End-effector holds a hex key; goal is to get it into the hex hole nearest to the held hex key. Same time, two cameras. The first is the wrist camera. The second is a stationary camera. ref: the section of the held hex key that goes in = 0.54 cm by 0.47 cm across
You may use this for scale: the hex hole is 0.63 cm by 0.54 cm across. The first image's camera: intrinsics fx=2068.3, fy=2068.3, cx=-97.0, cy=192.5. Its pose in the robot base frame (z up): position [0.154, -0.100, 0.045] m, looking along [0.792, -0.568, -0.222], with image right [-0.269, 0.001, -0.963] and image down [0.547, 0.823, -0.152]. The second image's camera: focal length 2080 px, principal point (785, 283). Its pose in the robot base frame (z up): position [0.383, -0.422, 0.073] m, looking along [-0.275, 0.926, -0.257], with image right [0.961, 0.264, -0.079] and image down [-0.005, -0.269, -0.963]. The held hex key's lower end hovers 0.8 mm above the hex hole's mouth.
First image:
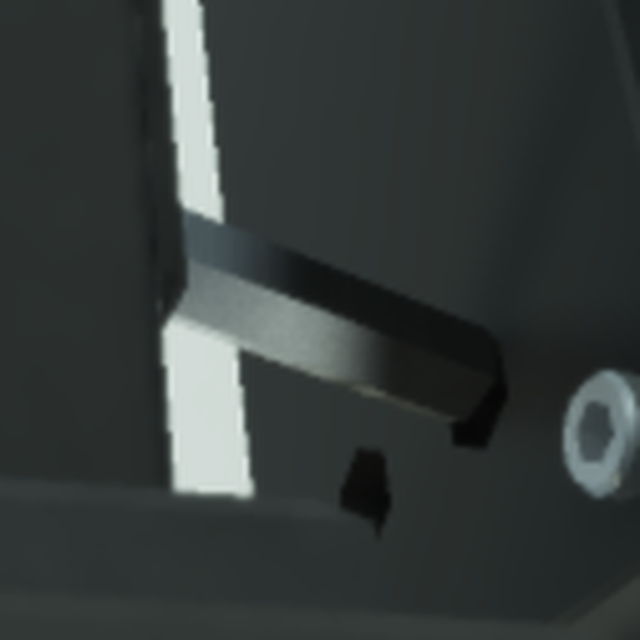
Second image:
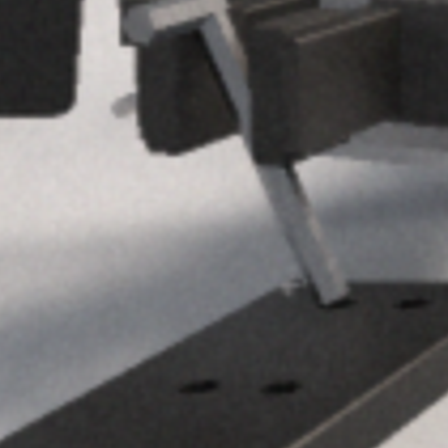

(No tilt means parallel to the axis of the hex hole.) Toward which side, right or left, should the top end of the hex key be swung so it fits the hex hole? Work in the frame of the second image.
right
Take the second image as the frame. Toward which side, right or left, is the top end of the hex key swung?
left
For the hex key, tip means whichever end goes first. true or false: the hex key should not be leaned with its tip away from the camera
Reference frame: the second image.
false
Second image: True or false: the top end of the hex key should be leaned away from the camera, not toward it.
False
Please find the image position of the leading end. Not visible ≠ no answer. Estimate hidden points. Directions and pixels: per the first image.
(461, 374)
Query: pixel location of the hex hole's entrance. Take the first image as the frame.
(475, 392)
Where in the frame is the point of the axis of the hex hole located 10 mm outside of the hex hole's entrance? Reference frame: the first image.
(286, 365)
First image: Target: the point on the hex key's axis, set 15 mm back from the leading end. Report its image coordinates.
(226, 284)
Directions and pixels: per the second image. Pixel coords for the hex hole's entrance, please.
(338, 304)
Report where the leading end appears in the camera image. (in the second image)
(333, 300)
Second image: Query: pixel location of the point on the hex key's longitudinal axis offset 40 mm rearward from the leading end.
(224, 55)
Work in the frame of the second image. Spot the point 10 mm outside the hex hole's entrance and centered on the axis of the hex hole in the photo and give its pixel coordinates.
(329, 240)
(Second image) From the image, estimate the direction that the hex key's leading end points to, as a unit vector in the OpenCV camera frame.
[0.37, 0.91, 0.17]
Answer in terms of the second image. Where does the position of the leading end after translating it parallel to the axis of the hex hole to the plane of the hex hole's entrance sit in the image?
(334, 305)
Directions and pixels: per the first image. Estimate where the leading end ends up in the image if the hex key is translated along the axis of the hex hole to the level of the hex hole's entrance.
(475, 377)
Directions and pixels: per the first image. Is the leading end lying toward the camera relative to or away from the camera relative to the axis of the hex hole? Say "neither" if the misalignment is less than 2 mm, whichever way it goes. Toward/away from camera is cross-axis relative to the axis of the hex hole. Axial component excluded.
neither
